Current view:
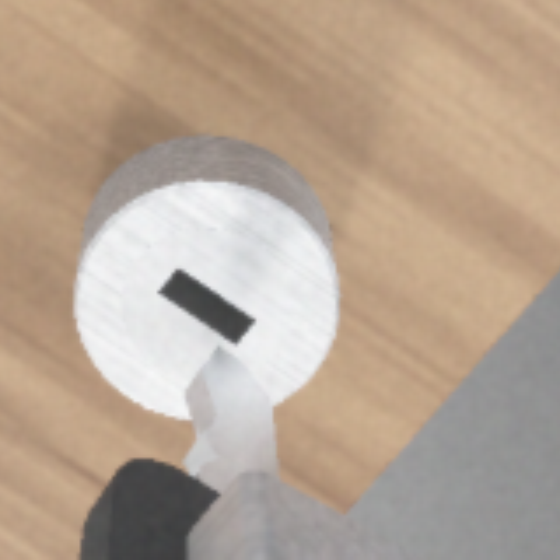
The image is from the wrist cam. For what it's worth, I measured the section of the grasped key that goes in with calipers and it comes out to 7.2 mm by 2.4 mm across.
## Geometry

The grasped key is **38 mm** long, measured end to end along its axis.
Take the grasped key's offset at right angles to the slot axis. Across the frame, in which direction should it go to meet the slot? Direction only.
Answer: left
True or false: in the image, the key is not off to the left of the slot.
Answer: True
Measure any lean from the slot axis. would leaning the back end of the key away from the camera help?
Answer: yes
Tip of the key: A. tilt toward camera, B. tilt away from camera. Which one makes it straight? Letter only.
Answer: A
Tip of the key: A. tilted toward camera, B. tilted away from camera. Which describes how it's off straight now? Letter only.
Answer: B
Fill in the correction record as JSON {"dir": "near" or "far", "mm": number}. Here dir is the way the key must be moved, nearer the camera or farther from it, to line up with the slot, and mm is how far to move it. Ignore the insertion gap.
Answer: {"dir": "near", "mm": 4}
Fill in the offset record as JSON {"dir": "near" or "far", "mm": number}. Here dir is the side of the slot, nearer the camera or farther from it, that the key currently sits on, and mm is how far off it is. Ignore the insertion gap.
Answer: {"dir": "far", "mm": 4}
